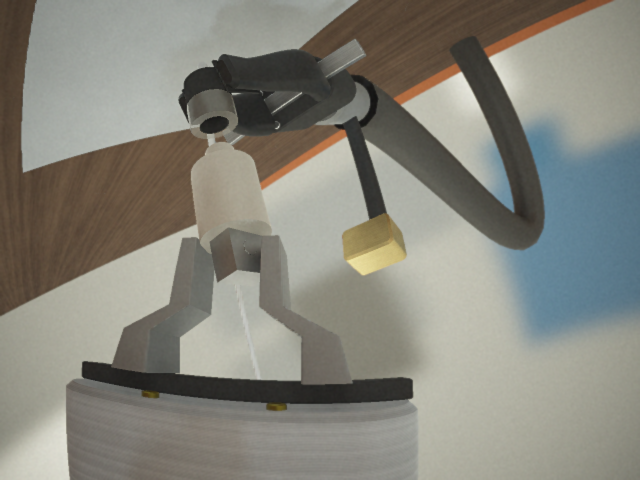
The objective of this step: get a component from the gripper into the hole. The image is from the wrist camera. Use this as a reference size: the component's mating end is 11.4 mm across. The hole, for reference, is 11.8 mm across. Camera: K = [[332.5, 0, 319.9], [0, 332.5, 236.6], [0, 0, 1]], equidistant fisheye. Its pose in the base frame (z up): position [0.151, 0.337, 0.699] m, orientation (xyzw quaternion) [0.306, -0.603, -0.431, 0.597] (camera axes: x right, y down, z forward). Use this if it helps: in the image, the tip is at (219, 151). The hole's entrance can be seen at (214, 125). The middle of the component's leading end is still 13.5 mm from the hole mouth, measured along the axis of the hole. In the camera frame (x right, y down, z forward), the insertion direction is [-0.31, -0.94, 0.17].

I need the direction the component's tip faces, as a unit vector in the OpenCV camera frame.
[-0.30, -0.87, 0.39]
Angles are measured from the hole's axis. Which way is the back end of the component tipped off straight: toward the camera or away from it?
The back end is tipped toward the camera.
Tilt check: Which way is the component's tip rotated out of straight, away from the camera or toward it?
The tip is rotated 12.9° away from the camera.
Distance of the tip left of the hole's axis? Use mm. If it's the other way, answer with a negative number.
0
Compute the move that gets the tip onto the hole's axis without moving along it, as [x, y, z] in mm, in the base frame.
[-1.5, 0.4, 0.4]
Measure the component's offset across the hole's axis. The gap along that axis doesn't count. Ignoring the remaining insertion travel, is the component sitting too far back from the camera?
No.
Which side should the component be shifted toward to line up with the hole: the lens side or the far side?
the far side
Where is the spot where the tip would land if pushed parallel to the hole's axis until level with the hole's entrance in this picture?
(213, 123)
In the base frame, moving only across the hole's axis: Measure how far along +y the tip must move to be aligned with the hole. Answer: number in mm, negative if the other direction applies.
0
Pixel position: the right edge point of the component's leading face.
(233, 148)
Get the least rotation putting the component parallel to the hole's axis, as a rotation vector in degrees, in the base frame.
[-2, -13, 2]
